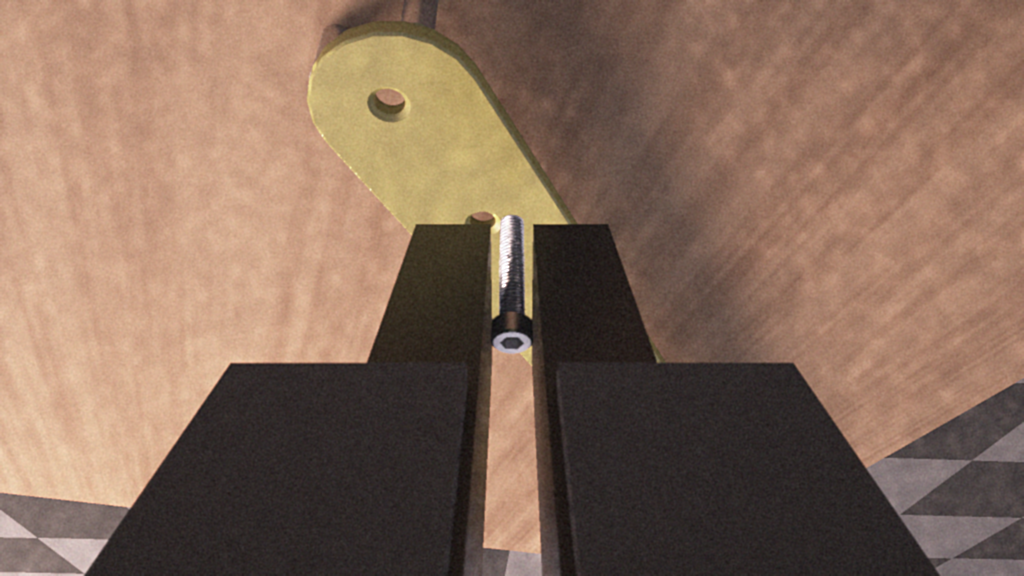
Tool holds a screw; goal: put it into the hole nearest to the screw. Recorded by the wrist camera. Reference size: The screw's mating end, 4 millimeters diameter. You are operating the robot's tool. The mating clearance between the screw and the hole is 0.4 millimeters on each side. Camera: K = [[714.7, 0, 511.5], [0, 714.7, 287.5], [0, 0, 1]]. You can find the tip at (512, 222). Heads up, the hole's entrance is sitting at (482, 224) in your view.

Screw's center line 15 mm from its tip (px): (512, 294)
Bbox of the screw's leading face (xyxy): [499, 213, 524, 230]
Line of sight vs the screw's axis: 47°
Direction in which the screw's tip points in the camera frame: [0.00, -0.79, 0.62]
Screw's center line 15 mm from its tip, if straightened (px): (512, 294)
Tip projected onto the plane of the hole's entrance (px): (512, 199)

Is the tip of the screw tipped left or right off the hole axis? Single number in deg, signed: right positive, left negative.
0

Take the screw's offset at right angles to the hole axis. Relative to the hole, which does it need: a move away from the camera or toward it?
away

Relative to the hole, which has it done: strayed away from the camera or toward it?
toward

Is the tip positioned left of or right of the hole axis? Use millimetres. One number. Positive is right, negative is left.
5.0
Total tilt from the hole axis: 0°
